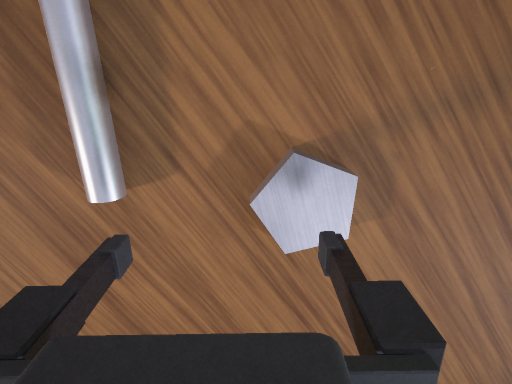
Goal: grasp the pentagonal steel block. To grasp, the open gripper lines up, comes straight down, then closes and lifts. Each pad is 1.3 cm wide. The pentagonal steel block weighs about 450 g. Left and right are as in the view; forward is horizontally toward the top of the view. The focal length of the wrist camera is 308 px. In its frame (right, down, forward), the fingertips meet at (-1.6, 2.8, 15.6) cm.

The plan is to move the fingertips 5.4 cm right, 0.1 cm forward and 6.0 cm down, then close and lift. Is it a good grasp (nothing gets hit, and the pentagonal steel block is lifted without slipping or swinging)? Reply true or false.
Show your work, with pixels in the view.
Open fingertips: (242, 203) and (380, 200)
Their height above the table: 0.8 cm
Way in: clear.
The fingers overlap it by 0.9 cm from their tips.
Width at the pads: 6.8 cm
Once gripped, the pads press on it head-on.
Weight: about 450 g
Center of mass: (305, 202), 0.4 cm horizontally from the middle of where it's gripped
The pads can hold that.
Answer: true

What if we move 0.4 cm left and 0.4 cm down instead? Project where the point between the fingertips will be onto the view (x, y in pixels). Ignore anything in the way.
(218, 242)

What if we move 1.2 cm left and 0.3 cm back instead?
(201, 252)
